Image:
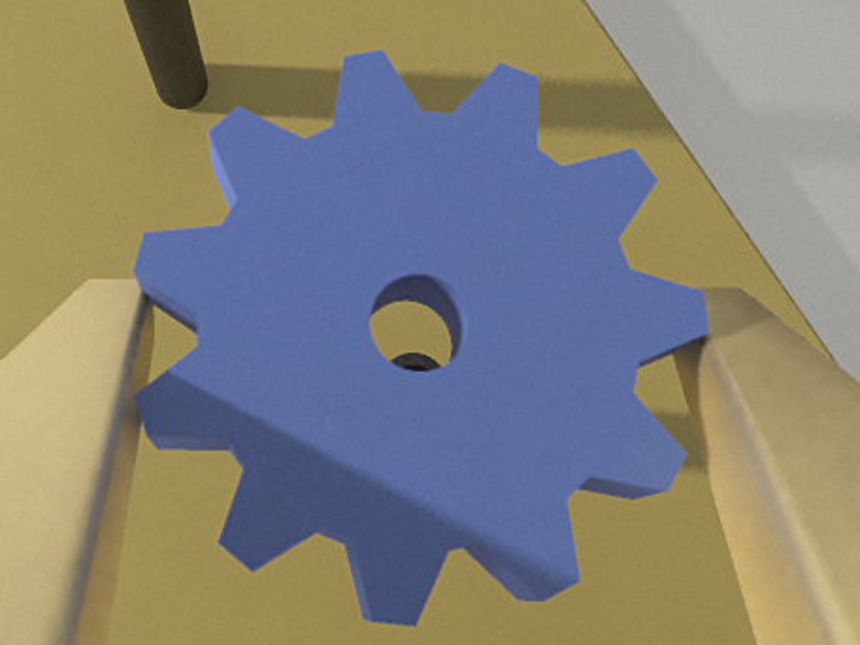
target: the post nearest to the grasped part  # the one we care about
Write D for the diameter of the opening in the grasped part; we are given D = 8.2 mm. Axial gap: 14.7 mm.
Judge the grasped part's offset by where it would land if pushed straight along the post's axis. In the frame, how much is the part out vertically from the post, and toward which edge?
2.5 mm, toward the top edge
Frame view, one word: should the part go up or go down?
down
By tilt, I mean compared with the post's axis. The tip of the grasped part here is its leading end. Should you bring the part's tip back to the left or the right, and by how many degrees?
The right, 2°
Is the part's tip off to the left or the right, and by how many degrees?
The left, 2°
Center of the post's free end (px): (414, 387)
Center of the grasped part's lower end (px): (406, 345)
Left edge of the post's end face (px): (391, 387)
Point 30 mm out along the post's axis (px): (439, 354)
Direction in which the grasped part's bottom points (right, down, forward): [-0.03, 0.27, 0.96]
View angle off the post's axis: 6°
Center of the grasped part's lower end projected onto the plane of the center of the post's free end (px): (397, 362)
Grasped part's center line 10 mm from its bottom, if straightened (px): (413, 331)
